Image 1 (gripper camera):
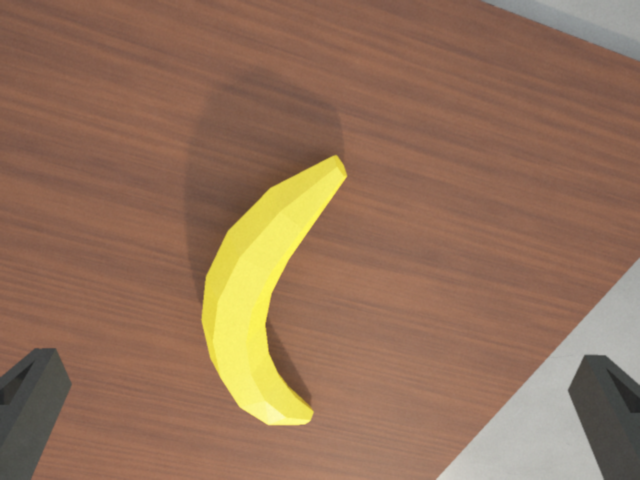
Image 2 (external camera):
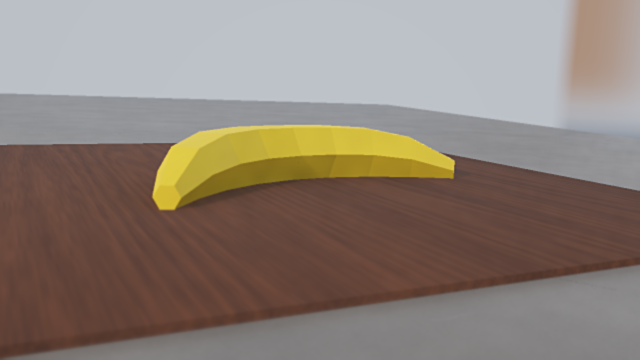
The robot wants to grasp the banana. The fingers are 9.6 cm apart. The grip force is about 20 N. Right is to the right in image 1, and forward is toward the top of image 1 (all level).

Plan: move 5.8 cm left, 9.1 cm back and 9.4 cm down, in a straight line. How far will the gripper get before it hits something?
All the way
